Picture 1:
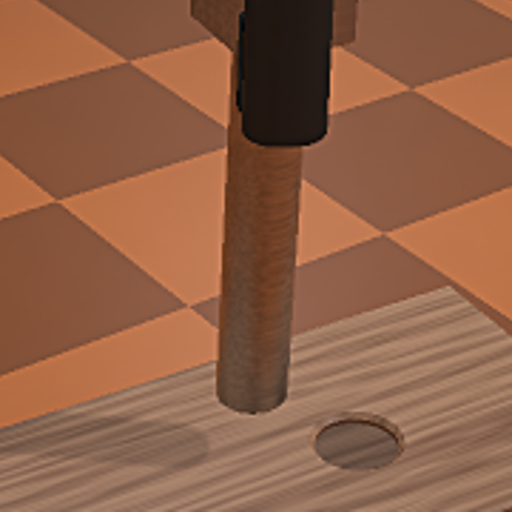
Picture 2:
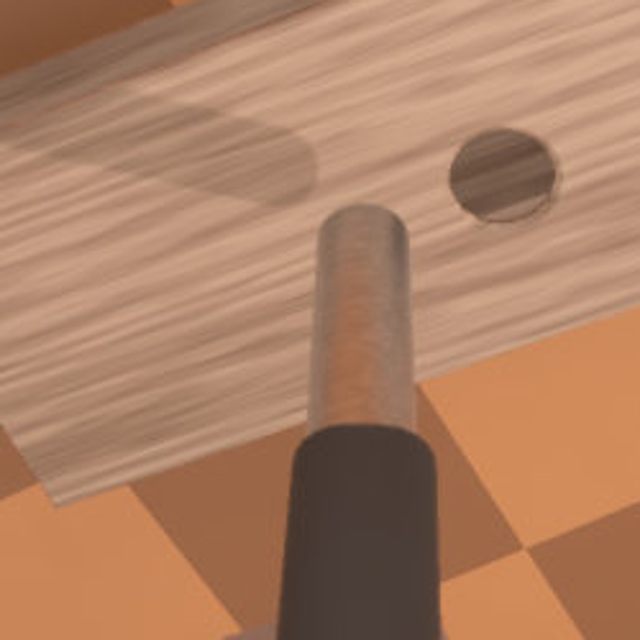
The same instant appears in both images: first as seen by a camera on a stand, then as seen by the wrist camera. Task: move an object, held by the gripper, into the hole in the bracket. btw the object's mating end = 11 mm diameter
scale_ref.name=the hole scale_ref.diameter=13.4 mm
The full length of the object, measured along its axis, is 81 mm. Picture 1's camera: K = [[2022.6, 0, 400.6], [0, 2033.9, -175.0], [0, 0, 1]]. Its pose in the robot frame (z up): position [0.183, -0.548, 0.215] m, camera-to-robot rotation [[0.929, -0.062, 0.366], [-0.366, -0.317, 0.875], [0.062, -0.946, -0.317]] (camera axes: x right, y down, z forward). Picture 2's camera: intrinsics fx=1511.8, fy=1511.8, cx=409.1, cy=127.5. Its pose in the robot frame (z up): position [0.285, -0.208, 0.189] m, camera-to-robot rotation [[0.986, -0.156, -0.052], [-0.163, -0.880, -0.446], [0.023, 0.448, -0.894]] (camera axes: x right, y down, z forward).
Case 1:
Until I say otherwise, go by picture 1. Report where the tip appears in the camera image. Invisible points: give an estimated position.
(251, 390)

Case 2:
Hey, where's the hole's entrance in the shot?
(357, 440)

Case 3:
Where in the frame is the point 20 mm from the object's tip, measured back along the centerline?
(257, 279)

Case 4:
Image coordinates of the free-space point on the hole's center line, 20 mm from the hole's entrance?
(364, 328)

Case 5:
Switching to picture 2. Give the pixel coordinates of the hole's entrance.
(502, 180)

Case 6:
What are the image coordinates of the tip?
(363, 242)

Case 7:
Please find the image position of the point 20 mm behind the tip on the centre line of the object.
(362, 350)

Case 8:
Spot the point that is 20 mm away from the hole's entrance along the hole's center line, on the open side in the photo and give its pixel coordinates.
(516, 265)

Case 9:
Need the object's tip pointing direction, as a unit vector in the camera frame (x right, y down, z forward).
[-0.02, -0.51, 0.86]

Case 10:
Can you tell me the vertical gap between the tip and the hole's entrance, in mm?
11.6

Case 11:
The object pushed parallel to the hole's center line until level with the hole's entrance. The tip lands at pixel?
(363, 194)

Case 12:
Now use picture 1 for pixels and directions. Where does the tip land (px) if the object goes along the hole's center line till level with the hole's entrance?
(248, 455)

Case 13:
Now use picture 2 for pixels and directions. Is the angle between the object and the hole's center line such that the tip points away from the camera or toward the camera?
Toward

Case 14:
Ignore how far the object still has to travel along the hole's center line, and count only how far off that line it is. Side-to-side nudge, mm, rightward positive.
17.4 mm

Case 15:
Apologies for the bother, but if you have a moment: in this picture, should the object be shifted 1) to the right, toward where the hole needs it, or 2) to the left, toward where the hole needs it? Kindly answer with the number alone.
1
